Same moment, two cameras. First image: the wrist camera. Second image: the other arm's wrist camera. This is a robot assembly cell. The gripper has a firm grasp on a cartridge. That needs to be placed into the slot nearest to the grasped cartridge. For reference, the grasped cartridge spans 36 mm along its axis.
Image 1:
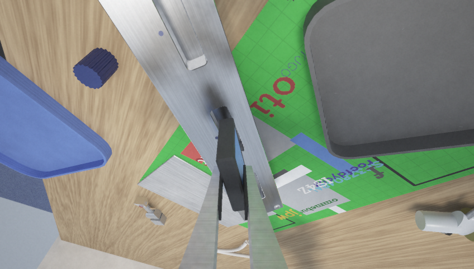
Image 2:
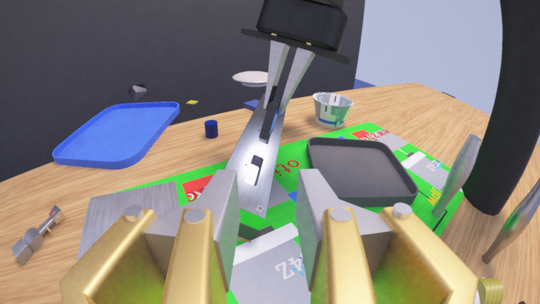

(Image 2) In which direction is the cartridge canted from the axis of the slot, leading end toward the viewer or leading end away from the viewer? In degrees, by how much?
Toward, 9 degrees
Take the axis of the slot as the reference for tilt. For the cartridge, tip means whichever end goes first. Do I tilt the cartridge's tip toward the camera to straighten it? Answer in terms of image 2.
No.
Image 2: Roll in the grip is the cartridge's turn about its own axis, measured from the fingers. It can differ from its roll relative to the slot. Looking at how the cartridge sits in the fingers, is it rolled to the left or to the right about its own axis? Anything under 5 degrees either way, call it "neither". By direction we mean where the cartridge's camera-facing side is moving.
Right
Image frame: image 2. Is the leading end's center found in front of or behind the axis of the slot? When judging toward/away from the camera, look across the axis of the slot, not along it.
In front
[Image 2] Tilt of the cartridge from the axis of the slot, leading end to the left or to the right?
Right
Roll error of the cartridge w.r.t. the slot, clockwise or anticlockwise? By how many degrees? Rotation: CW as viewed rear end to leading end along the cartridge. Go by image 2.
Clockwise, 7 degrees
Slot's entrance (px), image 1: (228, 132)
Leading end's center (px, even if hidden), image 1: (233, 143)
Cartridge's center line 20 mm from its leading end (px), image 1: (233, 166)
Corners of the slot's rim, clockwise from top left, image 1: (209, 111), (225, 105), (245, 150), (231, 155)
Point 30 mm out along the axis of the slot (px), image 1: (239, 171)
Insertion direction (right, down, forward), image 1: [-0.20, -0.66, 0.73]
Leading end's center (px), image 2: (266, 134)
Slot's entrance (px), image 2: (266, 133)
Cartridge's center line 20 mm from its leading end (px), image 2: (271, 116)
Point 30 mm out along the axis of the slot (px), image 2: (277, 110)
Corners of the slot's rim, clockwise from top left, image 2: (264, 124), (272, 127), (267, 144), (258, 140)
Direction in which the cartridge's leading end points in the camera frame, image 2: [-0.28, 0.88, 0.39]
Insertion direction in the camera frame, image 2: [-0.41, 0.75, 0.52]
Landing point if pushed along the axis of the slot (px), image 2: (265, 136)
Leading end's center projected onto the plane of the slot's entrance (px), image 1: (232, 140)
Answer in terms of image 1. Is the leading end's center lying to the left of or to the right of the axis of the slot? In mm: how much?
Right, 0.6 mm
